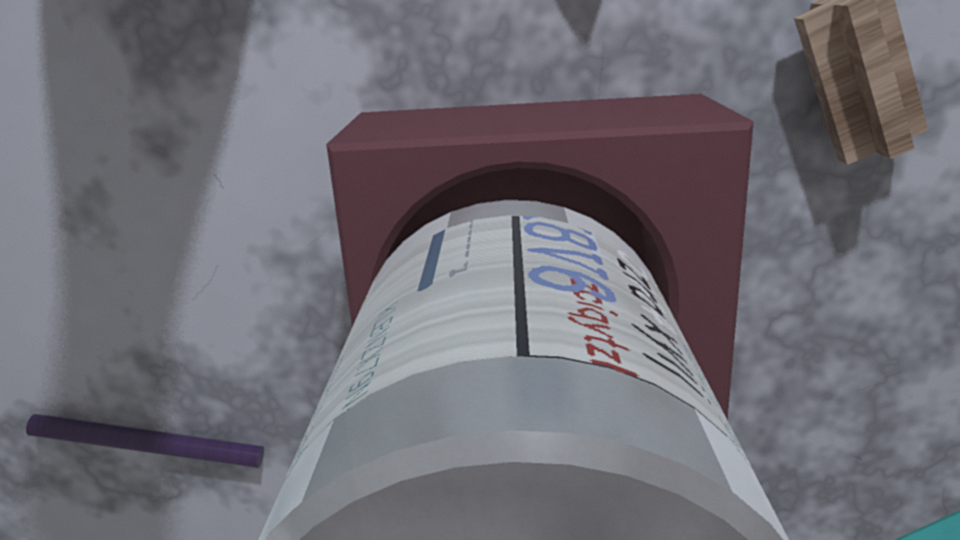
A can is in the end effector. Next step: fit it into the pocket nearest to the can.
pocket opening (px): (522,313)
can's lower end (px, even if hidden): (512,343)
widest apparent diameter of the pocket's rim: 294 px
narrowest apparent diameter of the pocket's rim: 264 px
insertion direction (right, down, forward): [0.03, -0.38, 0.93]
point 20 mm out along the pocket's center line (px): (525,352)
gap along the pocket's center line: 24.4 mm
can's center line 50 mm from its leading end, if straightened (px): (518,504)
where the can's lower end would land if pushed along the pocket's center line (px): (510,296)
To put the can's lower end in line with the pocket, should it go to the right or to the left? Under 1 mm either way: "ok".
right
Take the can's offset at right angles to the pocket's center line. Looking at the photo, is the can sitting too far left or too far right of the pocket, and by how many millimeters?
Too far left, 2.7 mm
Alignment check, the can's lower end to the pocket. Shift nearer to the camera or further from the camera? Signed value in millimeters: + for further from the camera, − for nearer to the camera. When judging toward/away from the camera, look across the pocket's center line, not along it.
4.8
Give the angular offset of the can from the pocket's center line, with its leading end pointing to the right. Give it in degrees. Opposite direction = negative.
0
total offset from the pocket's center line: 5.5 mm
